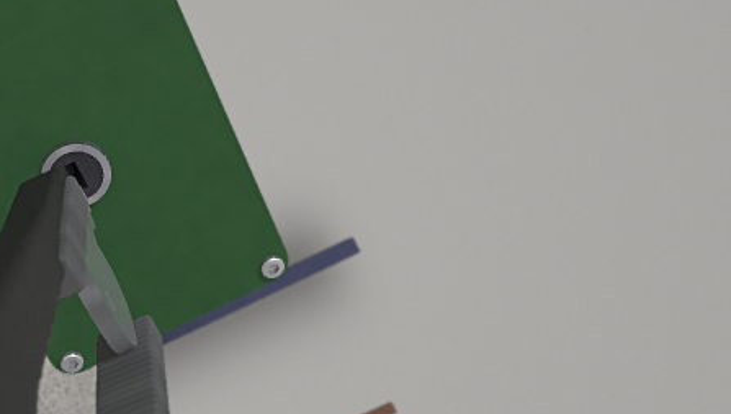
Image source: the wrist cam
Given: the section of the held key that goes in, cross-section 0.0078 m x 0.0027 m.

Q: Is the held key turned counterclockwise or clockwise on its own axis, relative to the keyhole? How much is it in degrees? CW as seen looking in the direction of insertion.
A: 0°
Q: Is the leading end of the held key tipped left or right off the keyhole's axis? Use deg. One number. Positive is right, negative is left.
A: 0
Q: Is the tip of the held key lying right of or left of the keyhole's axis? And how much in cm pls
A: 0.05 cm left
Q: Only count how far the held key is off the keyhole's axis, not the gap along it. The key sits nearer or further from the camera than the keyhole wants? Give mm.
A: Nearer, 1.1 mm.
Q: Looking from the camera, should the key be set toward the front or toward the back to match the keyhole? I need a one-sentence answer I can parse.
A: It should be set toward the back.
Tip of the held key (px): [77, 192]
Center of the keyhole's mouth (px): [76, 176]
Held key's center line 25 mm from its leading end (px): [88, 244]
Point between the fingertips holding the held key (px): [92, 272]
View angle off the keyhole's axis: 26°
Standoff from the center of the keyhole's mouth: 1.10 cm
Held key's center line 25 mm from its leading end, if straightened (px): [88, 244]
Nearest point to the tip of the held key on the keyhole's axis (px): [80, 196]
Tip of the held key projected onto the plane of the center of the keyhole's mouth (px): [73, 173]
